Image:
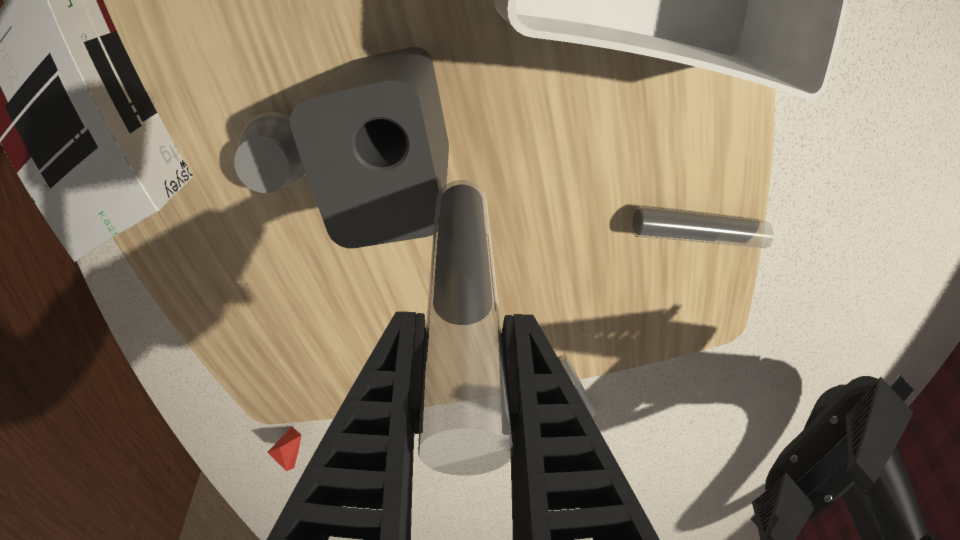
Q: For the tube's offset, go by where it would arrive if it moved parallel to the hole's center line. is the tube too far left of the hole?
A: no
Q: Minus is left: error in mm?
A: 30.7 mm
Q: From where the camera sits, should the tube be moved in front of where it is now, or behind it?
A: in front
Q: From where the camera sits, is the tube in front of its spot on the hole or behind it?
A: behind
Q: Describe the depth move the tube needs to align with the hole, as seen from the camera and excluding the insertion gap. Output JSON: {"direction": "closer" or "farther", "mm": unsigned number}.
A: {"direction": "closer", "mm": 12.5}
